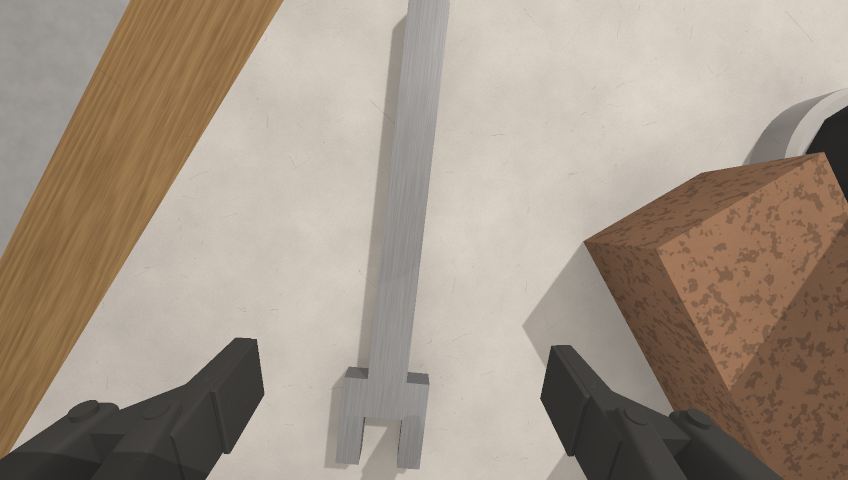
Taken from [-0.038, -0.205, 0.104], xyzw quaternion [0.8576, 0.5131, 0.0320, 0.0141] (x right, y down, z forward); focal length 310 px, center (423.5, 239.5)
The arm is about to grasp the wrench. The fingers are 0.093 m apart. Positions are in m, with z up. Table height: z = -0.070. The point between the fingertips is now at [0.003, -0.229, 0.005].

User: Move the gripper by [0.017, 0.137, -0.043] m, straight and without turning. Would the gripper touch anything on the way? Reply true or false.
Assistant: true

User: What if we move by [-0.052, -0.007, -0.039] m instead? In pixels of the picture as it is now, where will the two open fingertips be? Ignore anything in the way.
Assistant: [228, 231] and [441, 239]
